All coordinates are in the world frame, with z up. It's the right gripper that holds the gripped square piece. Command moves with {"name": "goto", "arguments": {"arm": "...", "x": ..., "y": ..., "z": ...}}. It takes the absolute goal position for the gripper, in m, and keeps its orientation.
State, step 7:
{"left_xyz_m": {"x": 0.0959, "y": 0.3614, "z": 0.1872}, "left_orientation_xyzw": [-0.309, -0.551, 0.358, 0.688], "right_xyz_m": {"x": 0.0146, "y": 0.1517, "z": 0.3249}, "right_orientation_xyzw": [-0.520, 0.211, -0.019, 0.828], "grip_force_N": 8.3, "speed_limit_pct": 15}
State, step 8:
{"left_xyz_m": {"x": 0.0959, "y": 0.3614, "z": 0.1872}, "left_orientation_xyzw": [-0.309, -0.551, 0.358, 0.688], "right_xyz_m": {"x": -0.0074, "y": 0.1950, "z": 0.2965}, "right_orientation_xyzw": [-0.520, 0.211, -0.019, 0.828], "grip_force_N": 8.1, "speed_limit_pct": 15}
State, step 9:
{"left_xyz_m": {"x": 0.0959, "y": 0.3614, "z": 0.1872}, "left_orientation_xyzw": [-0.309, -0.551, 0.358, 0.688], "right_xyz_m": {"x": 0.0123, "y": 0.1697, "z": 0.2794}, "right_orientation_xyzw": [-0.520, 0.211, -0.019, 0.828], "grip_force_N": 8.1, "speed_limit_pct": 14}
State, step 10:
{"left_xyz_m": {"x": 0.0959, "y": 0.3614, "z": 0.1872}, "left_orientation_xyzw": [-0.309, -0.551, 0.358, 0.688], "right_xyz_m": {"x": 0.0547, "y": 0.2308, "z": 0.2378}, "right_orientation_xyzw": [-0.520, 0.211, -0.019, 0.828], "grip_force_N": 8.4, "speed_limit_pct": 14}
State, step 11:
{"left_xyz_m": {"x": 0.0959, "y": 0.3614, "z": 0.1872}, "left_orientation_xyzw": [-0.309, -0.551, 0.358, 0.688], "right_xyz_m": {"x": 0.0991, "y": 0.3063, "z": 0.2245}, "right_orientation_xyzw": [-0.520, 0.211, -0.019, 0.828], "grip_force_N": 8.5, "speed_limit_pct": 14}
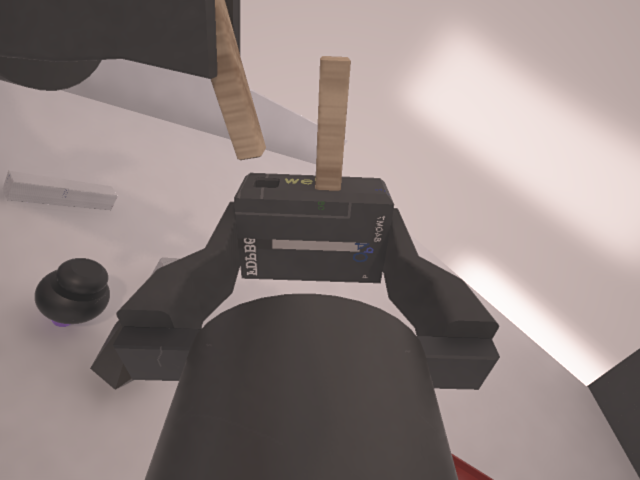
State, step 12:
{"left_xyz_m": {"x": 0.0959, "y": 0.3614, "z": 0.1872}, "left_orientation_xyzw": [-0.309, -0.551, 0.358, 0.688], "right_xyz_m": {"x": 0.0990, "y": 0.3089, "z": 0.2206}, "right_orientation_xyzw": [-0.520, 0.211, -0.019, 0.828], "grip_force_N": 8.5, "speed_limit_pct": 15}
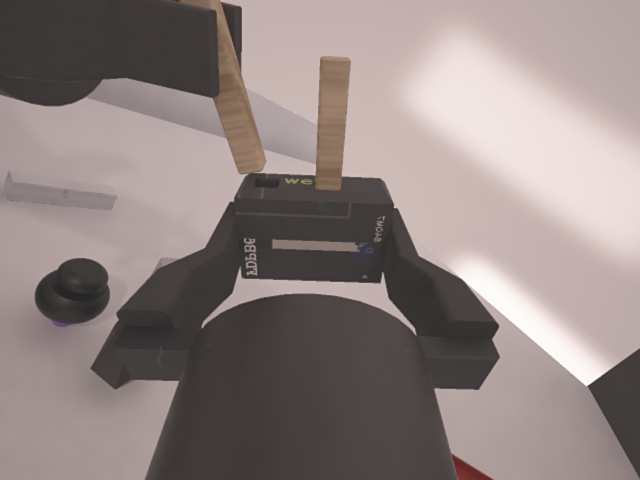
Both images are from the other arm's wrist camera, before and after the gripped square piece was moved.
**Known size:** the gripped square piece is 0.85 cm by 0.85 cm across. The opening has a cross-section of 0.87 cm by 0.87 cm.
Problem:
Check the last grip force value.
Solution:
8.5 N

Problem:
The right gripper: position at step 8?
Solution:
{"x": -0.0074, "y": 0.1950, "z": 0.2965}

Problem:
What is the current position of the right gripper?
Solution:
{"x": 0.0990, "y": 0.3089, "z": 0.2206}
